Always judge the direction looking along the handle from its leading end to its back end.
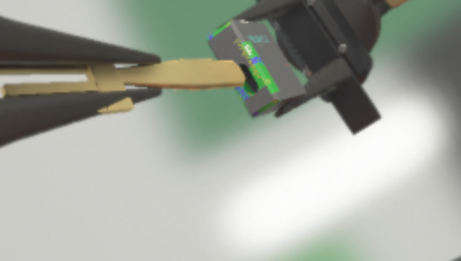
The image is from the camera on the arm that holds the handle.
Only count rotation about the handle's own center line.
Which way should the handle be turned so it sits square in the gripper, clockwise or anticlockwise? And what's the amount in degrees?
29° anticlockwise
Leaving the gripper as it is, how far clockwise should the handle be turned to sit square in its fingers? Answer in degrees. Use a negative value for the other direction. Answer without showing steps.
-29
